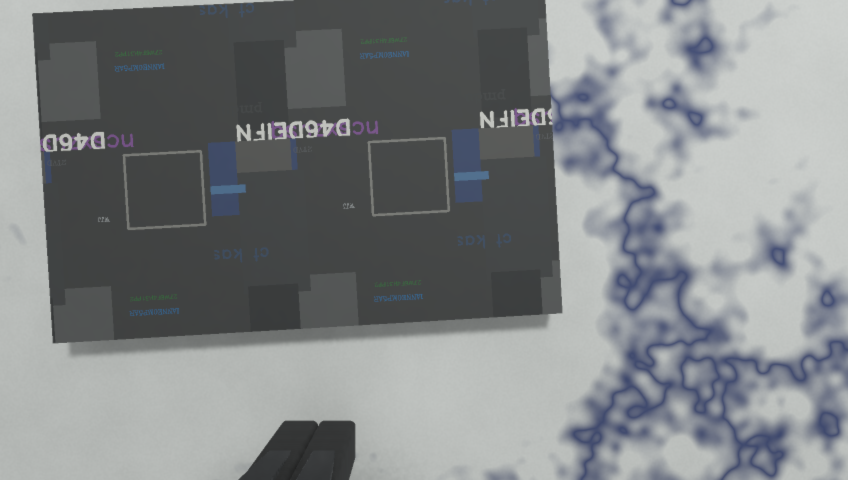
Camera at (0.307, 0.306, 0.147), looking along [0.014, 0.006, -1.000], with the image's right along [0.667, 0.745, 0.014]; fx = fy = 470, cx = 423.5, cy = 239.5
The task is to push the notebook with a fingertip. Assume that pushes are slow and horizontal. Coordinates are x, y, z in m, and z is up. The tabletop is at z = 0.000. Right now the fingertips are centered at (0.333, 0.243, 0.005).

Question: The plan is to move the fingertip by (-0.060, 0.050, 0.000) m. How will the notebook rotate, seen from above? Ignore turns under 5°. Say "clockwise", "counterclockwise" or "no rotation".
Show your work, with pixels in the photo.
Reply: The push goes from (318, 440) to (309, 180).
In the photo, it goes mostly up.
The center of mass is at (305, 168).
The push's line passes through the center of mass.
Pushing up, through the center of mass, slides it with almost no turn.
Answer: no rotation
